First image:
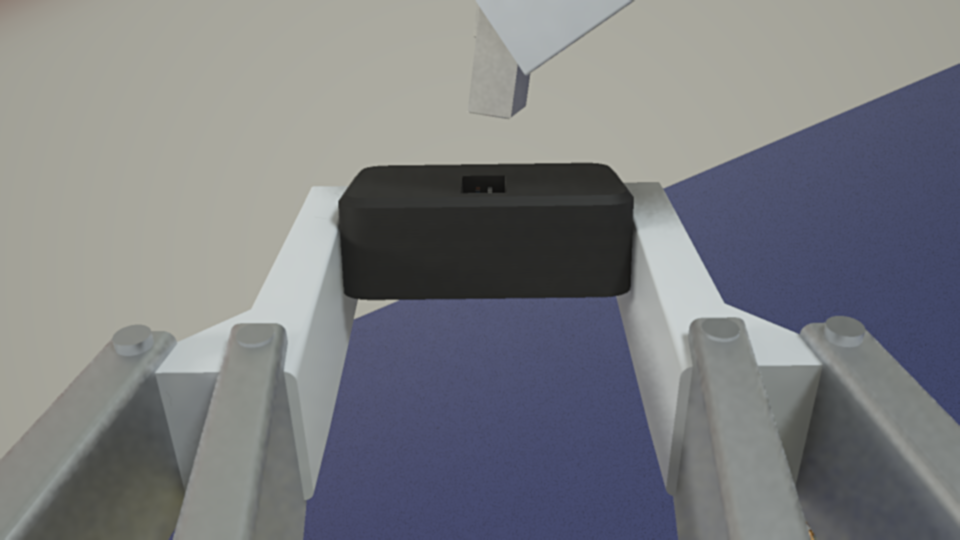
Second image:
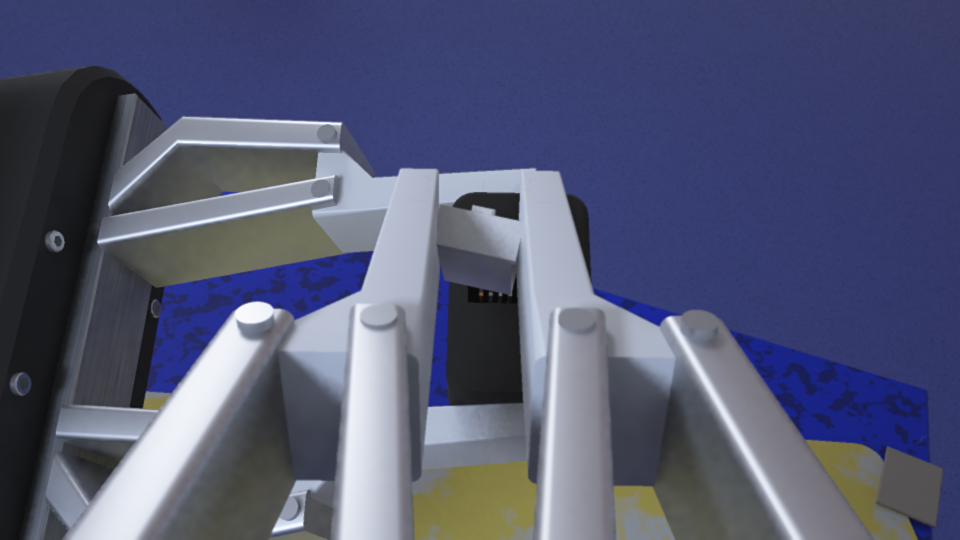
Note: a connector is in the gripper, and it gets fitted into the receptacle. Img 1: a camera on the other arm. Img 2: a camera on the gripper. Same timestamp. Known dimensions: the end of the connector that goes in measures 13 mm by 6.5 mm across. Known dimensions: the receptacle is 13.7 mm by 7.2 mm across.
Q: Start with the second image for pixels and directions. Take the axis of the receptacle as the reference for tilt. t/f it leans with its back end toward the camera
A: true
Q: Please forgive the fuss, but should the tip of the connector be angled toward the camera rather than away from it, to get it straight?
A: Yes
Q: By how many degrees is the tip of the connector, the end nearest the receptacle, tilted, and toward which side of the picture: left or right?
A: 2° to the right
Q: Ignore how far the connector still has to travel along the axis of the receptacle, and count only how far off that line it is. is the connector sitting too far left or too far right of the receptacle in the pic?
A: too far left
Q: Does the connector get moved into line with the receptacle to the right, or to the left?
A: right
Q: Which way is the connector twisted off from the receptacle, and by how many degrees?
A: Clockwise, 13°
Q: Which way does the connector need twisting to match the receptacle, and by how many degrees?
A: Counterclockwise, 13°
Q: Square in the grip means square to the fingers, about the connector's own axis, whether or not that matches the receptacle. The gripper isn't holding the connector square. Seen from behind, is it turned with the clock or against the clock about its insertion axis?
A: It's turned with the clock.
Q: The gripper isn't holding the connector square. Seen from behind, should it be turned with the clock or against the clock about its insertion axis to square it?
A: It should be turned against the clock.
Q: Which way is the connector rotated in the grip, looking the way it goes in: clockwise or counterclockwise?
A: clockwise
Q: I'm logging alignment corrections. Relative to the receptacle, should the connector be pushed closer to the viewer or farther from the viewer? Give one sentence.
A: It should be pushed farther from the viewer.
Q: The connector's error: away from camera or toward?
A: Toward the camera.
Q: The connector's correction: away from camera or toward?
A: Away from the camera.
